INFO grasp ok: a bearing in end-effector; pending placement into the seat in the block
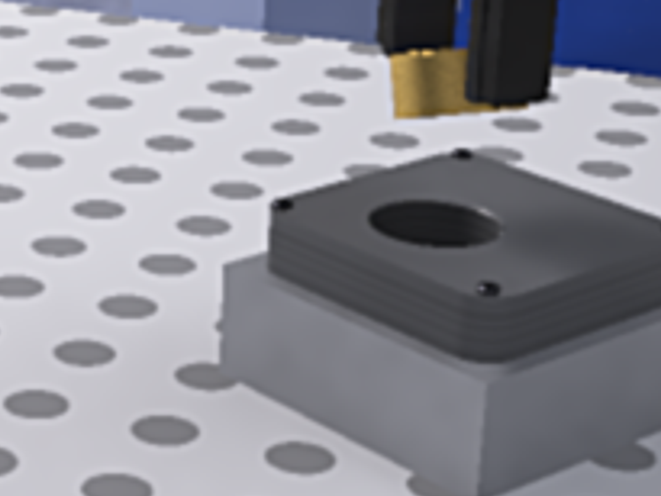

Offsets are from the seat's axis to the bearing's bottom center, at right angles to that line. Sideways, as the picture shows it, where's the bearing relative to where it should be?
Too far right

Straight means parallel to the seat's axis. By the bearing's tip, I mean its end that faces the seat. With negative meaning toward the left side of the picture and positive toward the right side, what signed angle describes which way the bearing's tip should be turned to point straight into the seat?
-9°

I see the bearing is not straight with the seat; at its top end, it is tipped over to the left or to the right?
It is tipped to the left.

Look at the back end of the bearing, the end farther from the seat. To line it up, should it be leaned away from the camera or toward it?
Toward it

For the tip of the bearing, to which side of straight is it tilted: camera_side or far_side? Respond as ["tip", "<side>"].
["tip", "camera_side"]

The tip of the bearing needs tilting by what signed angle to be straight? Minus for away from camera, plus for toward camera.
-18°
